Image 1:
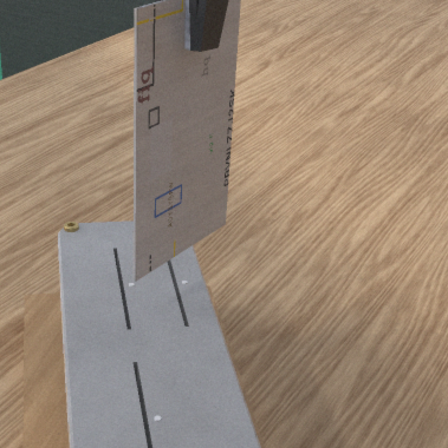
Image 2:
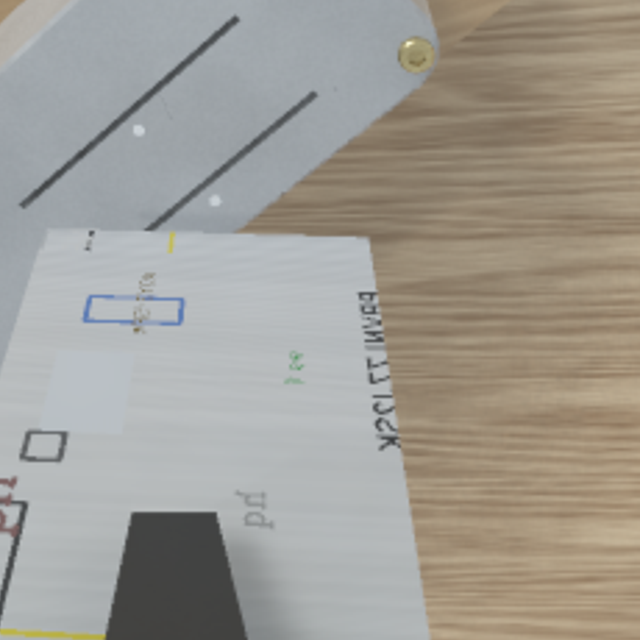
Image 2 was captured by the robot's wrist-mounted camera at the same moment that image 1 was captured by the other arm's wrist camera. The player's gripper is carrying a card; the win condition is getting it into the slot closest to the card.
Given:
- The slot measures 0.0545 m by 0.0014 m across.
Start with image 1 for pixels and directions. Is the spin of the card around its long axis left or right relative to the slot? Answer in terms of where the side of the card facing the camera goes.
Left
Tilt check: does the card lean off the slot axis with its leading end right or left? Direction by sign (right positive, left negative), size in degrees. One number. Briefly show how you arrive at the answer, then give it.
Leading end at [182, 251]
50 mm back along its center line: [187, 111]
If it were straight, that would be at [188, 112]
The difference has a component of 0.9 px left
At about 3.18 px/mm, that's 0.9 / 3.18 = 0.3 mm
Its back end leans asin(0.3 / 50) = 0° that way
Answer: 0
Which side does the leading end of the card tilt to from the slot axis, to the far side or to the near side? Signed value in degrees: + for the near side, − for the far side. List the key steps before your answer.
Leading end at [182, 251]
50 mm back along its center line: [187, 111]
If it were straight, that would be at [188, 112]
The difference has a component of 1.2 px to the far side
At about 1.12 px/mm, that's 1.2 / 1.12 = 1.1 mm
Its back end leans asin(1.1 / 50) = 1° that way, so its leading end points to the near side
Answer: 1
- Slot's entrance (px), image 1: [175, 283]
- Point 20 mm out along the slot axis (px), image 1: [177, 233]
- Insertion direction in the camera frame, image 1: [-0.02, 0.84, 0.54]
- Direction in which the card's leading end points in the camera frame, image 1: [-0.02, 0.85, 0.53]
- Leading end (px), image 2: [204, 234]
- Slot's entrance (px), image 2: [201, 187]
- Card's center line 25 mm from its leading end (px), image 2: [197, 323]
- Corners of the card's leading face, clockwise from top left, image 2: [53, 228], [359, 236], [359, 241], [53, 232]
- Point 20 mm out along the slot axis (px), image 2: [194, 249]
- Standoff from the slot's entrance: 12.9 mm
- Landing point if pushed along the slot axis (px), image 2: [209, 195]
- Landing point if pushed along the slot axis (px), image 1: [180, 283]
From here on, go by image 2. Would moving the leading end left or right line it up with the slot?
Left
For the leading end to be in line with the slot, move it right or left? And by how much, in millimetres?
1.5 mm left
